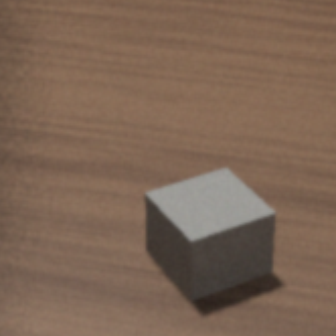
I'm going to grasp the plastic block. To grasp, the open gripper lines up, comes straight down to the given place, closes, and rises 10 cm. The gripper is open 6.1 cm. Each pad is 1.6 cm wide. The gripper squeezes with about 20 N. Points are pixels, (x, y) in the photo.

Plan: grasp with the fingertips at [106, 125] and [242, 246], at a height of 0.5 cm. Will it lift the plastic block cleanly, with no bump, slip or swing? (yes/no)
no
